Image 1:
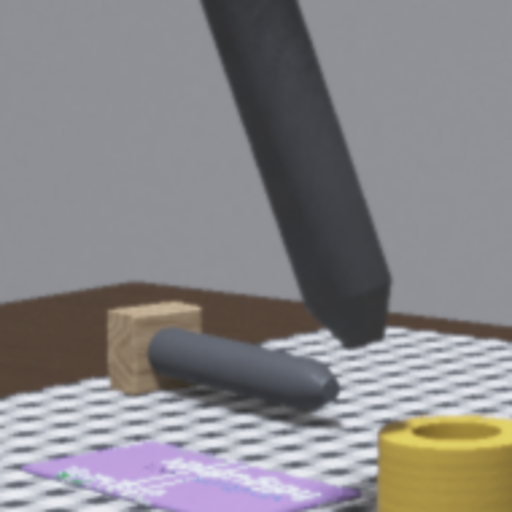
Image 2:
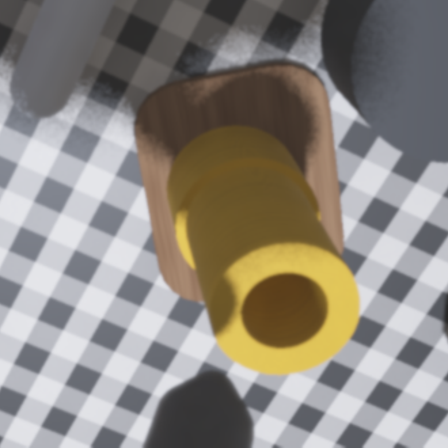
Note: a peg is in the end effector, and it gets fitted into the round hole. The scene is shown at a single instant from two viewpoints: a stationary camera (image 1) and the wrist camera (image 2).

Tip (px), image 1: (366, 344)
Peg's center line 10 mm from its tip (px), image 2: (203, 426)

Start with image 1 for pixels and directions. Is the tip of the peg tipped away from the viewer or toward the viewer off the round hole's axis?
Toward

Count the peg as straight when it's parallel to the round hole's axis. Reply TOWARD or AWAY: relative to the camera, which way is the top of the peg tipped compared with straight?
AWAY
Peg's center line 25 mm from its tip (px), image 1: (318, 205)
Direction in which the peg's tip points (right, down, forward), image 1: [0.31, 0.94, 0.11]
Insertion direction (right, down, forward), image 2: [0.00, -0.34, 0.94]
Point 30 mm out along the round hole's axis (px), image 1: (456, 258)
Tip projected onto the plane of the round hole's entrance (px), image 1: (366, 434)

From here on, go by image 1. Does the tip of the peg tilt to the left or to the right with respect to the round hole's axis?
Right
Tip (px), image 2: (214, 387)
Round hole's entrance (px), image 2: (284, 311)
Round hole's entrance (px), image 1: (456, 431)
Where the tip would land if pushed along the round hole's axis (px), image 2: (201, 334)
